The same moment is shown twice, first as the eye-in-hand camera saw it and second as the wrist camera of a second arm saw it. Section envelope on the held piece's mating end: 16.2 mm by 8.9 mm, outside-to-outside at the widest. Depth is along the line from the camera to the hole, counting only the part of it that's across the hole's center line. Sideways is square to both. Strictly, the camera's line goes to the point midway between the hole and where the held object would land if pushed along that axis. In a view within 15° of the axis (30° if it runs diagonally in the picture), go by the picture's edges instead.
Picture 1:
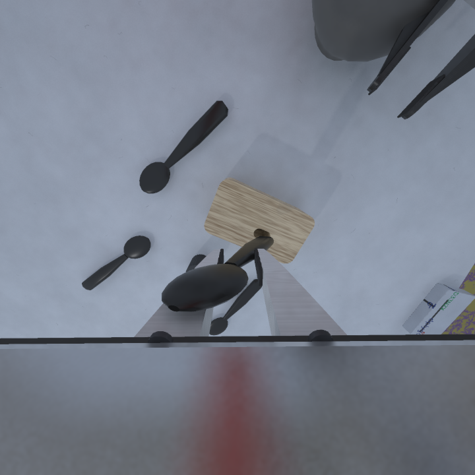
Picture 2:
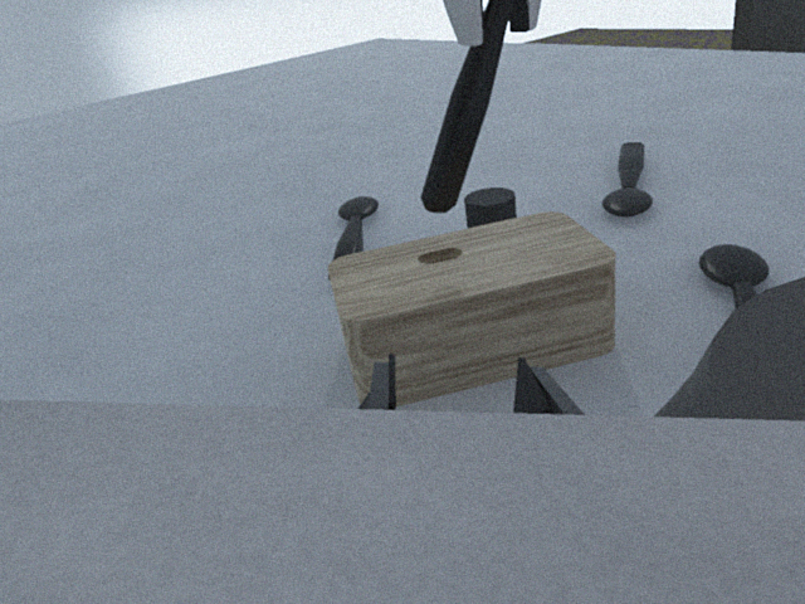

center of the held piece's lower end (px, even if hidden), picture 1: (265, 240)
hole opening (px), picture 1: (262, 235)
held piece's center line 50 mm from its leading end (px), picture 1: (251, 251)
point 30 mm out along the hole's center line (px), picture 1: (266, 246)
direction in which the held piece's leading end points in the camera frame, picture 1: [0.35, -0.13, 0.93]
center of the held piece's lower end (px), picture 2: (435, 210)
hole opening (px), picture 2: (440, 255)
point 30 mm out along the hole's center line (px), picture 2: (430, 184)
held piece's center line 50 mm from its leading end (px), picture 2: (476, 79)
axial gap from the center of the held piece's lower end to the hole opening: 20.4 mm
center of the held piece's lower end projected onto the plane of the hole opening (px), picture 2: (441, 258)
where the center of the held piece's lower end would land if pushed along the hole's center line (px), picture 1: (263, 233)
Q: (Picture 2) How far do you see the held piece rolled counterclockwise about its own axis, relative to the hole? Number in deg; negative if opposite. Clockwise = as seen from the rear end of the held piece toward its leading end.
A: +25
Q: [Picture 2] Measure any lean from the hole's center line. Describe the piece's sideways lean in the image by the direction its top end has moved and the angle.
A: Right, 24°
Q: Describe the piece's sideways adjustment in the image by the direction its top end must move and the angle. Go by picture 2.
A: Left, 24°
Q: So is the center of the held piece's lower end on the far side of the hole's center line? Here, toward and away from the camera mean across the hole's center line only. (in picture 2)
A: no
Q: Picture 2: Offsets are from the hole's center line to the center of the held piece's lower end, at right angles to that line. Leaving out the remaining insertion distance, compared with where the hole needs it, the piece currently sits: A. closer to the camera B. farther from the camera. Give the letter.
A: A
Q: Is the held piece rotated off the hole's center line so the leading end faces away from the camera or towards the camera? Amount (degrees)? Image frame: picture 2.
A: towards, 2°
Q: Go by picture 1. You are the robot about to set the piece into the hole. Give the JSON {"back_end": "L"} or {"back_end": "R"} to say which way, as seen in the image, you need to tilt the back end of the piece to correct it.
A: {"back_end": "R"}
